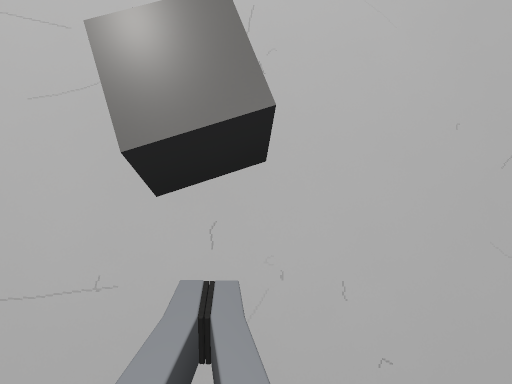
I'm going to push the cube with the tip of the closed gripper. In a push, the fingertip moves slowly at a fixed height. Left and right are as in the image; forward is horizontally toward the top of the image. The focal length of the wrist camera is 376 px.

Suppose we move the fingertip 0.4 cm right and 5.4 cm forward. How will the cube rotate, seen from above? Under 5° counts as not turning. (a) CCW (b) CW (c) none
a

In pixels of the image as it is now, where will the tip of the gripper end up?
[226, 146]

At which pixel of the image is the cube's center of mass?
[187, 100]
